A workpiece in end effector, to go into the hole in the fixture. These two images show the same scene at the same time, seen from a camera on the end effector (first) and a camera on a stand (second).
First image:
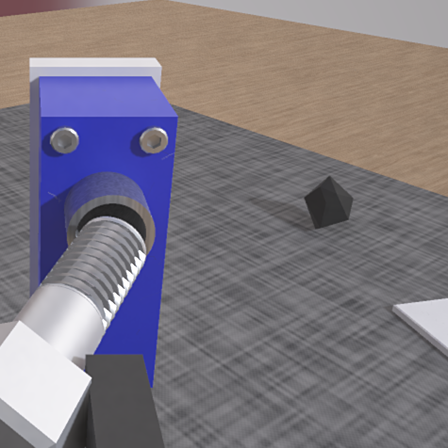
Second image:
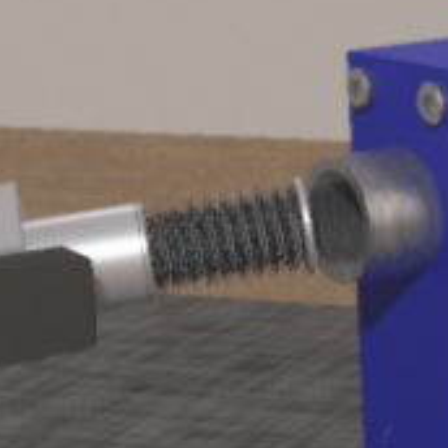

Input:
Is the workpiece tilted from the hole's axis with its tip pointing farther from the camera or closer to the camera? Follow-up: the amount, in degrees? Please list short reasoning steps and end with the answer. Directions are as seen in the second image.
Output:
If it were straight, the workpiece would be seen about 60° from end-on
It's seen about 87° from end-on
Its rear end leans 87 - 60 = 27° farther from the camera, so its tip points closer to the camera
So: closer, 27°
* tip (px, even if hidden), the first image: (113, 245)
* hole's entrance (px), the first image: (111, 235)
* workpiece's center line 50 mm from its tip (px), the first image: (7, 408)
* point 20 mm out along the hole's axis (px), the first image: (122, 282)
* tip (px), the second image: (309, 224)
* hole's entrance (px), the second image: (335, 220)
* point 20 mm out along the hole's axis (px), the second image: (225, 238)
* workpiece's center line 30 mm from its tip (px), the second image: (120, 256)
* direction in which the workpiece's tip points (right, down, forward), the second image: [0.99, -0.16, 0.02]
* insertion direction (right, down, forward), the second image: [0.88, -0.08, 0.47]
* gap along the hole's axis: 4.9 mm
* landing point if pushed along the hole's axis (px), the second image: (335, 220)
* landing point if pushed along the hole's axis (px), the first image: (111, 235)
